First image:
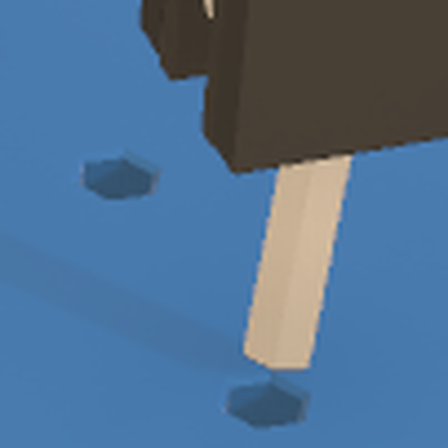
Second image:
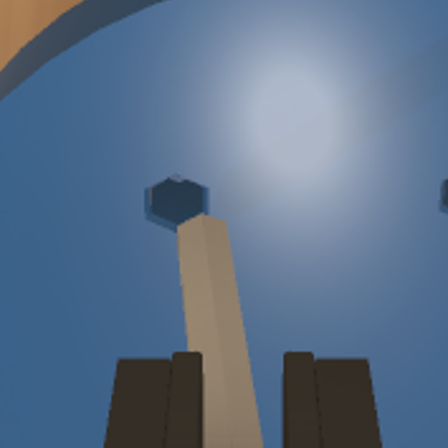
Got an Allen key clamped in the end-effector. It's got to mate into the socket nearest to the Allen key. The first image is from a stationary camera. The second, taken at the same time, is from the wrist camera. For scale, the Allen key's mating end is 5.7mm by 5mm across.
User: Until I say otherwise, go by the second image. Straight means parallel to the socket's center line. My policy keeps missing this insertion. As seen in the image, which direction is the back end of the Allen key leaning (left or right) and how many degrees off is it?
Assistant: Right, 6 degrees
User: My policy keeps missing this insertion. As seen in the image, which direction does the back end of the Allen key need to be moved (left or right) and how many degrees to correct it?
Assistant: Left, 6 degrees
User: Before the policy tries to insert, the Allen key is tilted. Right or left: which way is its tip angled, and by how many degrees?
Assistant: Left, 6 degrees
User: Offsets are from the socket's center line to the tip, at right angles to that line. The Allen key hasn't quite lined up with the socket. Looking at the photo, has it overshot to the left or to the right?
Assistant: It has overshot to the right.
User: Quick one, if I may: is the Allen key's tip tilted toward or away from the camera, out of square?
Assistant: Toward
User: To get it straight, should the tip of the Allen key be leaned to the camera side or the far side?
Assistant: Lean it 7° to the far side.
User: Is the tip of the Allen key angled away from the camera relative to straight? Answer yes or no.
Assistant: no
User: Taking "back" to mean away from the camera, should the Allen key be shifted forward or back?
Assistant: forward
